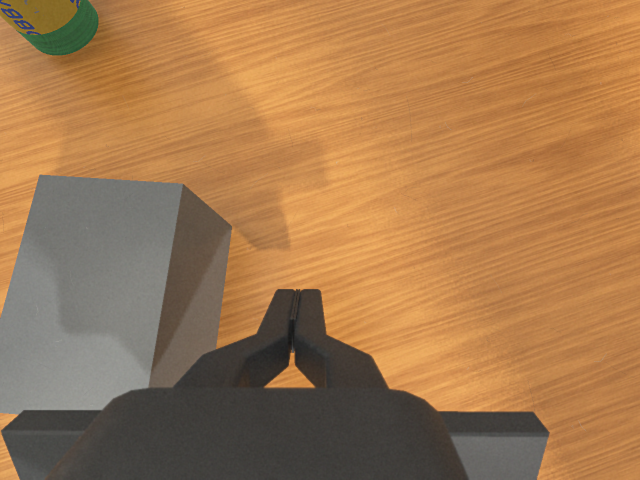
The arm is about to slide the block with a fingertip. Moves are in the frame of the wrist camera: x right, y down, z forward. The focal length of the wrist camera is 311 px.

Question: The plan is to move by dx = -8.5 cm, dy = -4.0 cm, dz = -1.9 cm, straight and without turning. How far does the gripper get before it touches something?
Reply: About 3.6 cm

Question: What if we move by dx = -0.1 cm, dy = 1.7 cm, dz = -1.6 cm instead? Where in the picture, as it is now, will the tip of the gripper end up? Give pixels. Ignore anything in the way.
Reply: [293, 361]

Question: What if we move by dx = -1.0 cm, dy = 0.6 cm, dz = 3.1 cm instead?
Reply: [282, 304]
